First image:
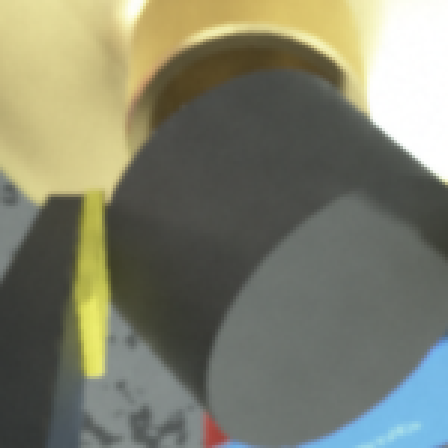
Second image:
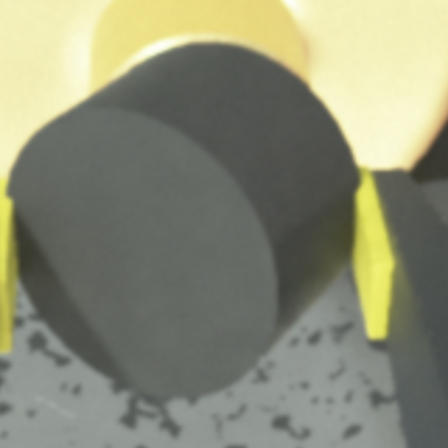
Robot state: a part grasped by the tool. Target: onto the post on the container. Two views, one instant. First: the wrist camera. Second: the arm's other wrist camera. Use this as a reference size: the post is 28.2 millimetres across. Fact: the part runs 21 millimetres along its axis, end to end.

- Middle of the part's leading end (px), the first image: (230, 203)
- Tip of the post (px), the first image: (250, 136)
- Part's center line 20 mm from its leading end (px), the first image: (340, 311)
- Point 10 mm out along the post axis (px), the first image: (253, 185)
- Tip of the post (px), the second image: (204, 138)
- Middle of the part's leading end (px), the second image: (231, 178)
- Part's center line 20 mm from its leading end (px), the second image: (140, 253)
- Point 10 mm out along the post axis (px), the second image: (209, 184)
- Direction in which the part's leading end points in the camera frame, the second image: [0.50, -0.40, 0.77]
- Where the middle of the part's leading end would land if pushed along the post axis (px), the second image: (225, 127)
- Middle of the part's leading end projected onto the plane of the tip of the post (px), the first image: (228, 148)
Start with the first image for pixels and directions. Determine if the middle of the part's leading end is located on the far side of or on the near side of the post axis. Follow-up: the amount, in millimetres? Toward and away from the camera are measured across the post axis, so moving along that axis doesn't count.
Far side, 2 mm
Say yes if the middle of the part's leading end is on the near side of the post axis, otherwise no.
No
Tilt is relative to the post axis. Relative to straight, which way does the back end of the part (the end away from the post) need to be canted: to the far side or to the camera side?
Camera side
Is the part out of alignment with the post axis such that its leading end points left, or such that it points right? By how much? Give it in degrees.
Left, 33°
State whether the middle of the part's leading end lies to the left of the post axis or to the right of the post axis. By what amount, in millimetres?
Left, 3 mm
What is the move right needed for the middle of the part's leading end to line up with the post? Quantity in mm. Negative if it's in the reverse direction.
3
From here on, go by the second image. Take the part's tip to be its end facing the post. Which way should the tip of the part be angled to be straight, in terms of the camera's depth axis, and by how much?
Toward the camera, 11°
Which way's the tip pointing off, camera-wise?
Away from the camera.
